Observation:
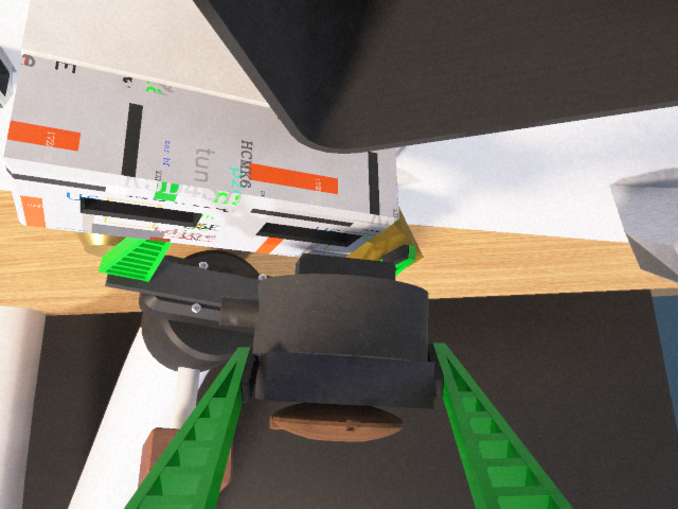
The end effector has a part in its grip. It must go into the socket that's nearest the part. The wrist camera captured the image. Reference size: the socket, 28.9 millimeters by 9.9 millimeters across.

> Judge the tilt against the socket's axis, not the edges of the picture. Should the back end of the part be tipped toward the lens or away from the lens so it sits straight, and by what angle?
Toward the lens, 4°
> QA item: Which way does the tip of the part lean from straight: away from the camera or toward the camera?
The tip leans 4° toward the camera.
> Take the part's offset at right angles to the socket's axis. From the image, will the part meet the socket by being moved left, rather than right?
Yes
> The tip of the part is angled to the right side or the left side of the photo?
It is angled to the right side.
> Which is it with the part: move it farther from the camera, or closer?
Move it farther from the camera, 6.9 mm.
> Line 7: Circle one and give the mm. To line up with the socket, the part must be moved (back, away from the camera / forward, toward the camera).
Back, away from the camera, 6.9 mm
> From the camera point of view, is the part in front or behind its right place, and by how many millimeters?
In front, 6.9 mm
